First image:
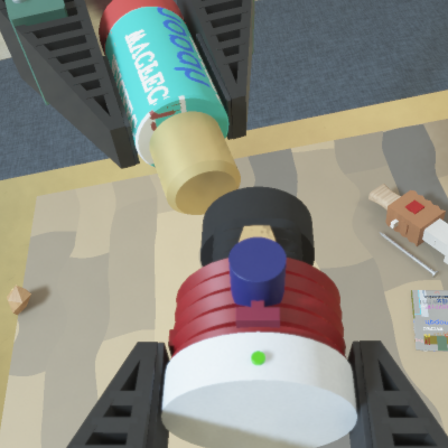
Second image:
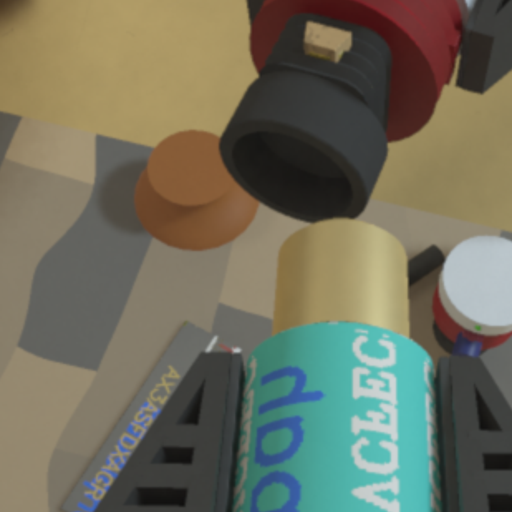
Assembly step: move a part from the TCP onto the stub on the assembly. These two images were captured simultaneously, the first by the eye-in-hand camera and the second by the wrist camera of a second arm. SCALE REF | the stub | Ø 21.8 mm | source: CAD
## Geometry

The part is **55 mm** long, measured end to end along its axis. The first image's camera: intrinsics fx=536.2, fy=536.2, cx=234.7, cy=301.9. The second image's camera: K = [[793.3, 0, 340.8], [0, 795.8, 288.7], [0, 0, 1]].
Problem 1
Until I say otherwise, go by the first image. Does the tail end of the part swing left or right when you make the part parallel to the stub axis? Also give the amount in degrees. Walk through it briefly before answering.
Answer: Leading end at [257, 226]
50 mm back along its center line: [258, 401]
If it were straight, that would be at [332, 398]
The difference has a component of 68.3 px left
At about 4.56 px/mm, that's 68.3 / 4.56 = 15.0 mm
Its tail end leans asin(15.0 / 50) = 17° that way, so its leading end points right
=> 17 degrees right

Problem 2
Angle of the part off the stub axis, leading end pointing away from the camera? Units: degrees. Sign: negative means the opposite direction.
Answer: 11
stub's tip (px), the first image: [206, 194]
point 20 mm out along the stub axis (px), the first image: [228, 251]
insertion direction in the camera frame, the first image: [-0.32, -0.84, 0.44]
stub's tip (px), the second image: [342, 252]
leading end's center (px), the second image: [291, 176]
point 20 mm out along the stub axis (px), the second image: [344, 165]
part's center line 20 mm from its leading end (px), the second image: [330, 96]
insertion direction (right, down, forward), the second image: [-0.02, 0.82, -0.57]
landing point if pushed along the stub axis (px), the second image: [287, 246]
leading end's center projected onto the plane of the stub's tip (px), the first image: [238, 182]

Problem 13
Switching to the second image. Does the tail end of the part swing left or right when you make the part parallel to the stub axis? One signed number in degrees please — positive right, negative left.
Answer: -19

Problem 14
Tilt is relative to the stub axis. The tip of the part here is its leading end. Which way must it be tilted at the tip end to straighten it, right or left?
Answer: right

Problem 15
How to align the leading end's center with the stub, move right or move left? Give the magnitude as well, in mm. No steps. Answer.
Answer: 9.4 mm right

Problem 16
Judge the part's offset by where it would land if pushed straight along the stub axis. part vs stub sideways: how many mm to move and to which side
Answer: 9.4 mm, right
